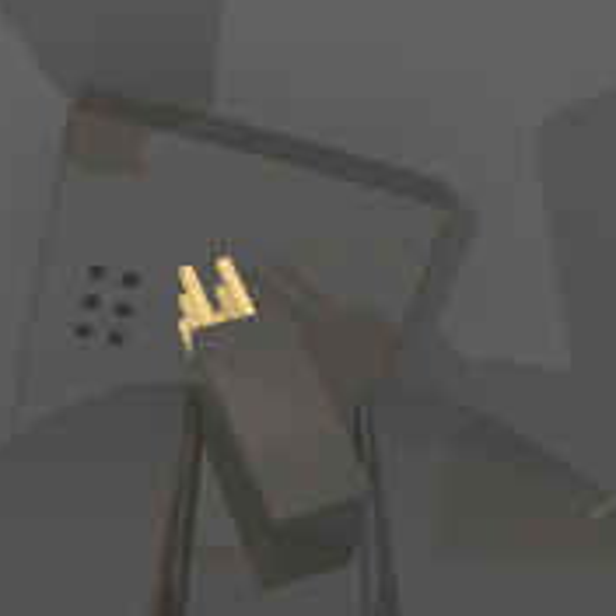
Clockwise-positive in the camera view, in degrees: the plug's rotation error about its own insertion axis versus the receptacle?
-14.9°

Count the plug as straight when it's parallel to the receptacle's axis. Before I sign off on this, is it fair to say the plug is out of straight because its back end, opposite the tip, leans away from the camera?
Yes

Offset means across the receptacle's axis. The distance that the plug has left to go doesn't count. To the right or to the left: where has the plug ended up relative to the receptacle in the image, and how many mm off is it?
To the right, 8.8 mm

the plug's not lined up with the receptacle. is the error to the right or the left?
to the right

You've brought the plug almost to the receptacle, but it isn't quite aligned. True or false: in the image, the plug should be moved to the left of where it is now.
True

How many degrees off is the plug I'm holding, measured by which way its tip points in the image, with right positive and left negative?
-25.9°

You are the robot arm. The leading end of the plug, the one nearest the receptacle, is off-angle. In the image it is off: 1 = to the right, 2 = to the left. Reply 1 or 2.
2

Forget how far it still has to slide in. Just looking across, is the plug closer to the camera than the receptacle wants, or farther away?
closer

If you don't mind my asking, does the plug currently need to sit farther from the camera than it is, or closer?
farther

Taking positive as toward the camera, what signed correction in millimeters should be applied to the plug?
-8.3 mm
